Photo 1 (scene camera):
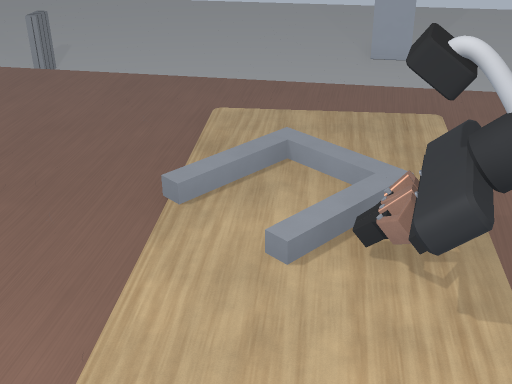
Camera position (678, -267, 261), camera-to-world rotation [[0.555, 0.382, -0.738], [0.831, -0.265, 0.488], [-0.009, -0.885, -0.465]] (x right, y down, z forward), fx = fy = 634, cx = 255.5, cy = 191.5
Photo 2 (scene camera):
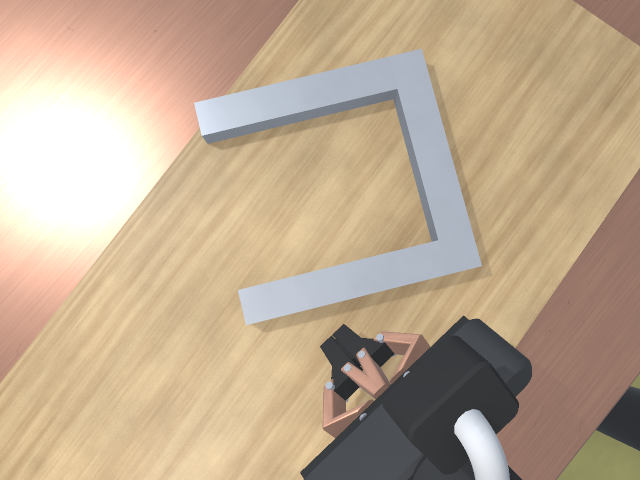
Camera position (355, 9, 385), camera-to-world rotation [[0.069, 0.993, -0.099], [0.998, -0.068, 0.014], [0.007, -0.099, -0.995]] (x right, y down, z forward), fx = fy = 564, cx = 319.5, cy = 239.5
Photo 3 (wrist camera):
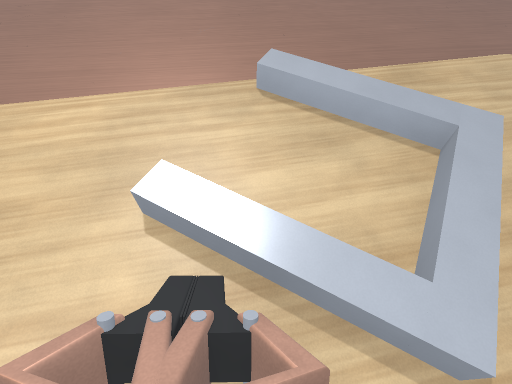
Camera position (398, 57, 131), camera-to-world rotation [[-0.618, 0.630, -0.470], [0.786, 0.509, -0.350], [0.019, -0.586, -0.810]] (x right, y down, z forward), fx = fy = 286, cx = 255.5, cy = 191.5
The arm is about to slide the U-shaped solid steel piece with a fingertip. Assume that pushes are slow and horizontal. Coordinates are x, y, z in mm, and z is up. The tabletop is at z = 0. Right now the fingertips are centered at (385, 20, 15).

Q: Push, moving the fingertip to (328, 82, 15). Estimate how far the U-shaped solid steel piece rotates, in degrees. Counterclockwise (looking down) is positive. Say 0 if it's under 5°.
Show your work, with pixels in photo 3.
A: The push goes from (197, 295) to (402, 280).
In photo 3, it goes mostly right.
The center of mass is at (364, 172). Projected to the push's height, it's at (367, 166).
The push's line passes below the center of mass.
Pushing right, below the center of mass, turns it counterclockwise.
Answer: 15

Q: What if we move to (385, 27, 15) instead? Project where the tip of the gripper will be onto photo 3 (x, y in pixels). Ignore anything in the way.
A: (209, 305)

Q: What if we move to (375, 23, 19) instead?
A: (217, 276)
